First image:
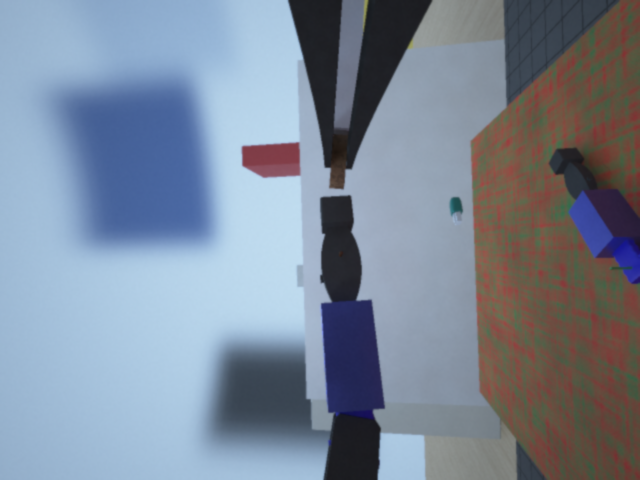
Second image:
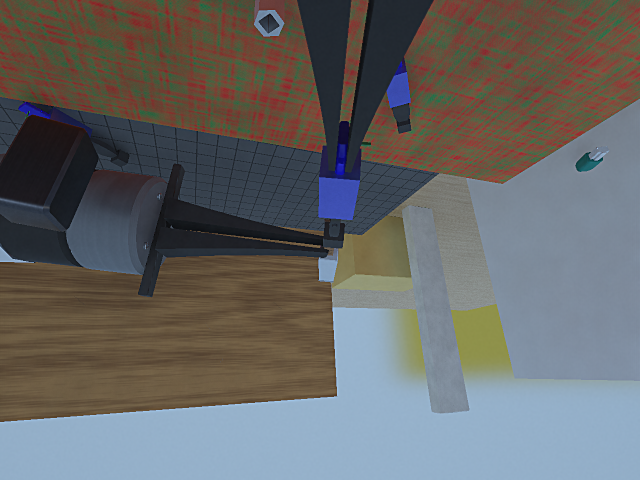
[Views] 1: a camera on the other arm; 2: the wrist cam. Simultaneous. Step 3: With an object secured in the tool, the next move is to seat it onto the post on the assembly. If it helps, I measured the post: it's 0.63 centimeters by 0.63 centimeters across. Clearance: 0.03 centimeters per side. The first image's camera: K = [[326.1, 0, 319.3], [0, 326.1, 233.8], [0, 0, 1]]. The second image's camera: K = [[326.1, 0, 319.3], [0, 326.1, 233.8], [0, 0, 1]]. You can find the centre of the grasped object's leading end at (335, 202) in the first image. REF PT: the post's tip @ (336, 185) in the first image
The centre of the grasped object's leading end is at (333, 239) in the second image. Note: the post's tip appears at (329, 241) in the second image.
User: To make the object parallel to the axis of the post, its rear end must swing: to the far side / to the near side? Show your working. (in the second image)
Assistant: If it were straight, the object would be seen about 18° from end-on
It's seen about 26° from end-on
Its rear end leans 26 - 18 = 8° to the far side, so its leading end points to the near side
Answer: Near side
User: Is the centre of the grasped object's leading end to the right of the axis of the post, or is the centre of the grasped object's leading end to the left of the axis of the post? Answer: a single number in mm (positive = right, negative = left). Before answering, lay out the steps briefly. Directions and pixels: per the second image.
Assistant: Leading end at (333, 239), post at (329, 241)
Gap along the axis ≈ 6.9 mm
Pushed straight on, it lands at (333, 242)
Its miss has a component of 3.1 px right
Scale that way ≈ 1.52 px/mm
Offset = 3.1 / 1.52 = 2.0 mm
Answer: 2.0
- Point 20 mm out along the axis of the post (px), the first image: (333, 230)
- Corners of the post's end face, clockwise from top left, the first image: (329, 181), (344, 182), (343, 189), (329, 188)
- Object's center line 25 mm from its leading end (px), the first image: (340, 260)
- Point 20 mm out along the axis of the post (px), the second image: (330, 232)
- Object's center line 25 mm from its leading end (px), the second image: (335, 220)
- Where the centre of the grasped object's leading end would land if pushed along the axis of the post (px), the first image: (336, 187)
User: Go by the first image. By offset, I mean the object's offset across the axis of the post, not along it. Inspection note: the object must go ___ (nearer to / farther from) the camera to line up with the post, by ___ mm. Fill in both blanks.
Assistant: Nearer to, 2.0 mm
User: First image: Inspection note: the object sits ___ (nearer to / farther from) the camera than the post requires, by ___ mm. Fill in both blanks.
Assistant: Farther from, 2.0 mm
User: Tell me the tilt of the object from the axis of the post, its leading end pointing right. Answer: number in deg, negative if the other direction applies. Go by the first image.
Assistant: -9
